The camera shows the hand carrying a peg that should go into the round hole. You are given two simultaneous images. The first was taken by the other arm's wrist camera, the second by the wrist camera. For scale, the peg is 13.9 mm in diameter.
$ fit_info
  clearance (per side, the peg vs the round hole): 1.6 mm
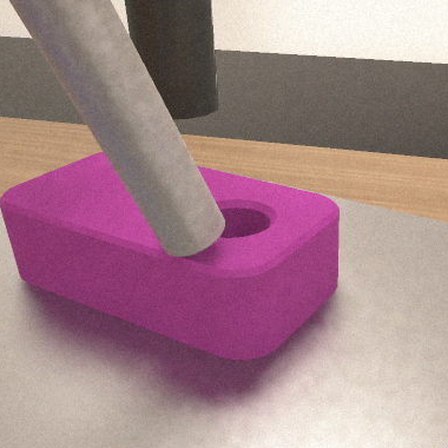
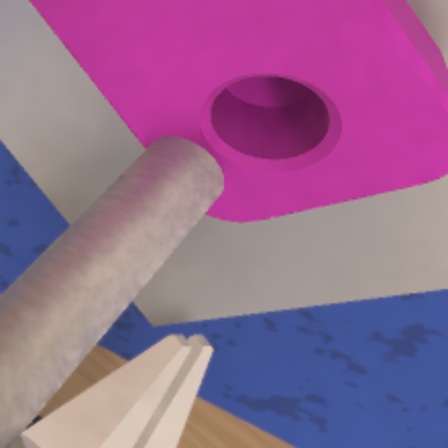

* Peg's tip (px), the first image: (196, 236)
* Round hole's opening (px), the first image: (232, 217)
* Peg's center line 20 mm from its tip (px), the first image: (150, 156)
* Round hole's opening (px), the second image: (267, 124)
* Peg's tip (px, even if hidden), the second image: (186, 166)
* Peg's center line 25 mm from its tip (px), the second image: (109, 250)
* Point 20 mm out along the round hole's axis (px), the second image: (264, 205)
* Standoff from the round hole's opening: 2 mm
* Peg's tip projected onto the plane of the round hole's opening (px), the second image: (188, 159)
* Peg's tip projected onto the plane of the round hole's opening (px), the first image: (197, 246)
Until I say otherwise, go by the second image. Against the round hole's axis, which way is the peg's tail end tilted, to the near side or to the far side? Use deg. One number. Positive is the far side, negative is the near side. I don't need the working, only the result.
1
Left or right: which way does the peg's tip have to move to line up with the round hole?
Right
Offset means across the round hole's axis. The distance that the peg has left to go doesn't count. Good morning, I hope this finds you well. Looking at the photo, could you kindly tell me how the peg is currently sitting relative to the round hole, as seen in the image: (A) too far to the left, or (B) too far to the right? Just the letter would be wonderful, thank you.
A
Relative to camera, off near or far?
Far
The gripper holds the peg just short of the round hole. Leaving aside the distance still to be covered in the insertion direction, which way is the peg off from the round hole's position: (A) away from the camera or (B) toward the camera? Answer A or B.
A
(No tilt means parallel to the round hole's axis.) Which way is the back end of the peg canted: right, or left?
It's canted left.
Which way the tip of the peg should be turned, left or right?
It should be turned to the left.
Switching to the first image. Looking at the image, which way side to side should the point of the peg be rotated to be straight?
Left
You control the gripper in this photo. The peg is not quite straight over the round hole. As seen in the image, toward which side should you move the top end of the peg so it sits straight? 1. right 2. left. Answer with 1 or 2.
1
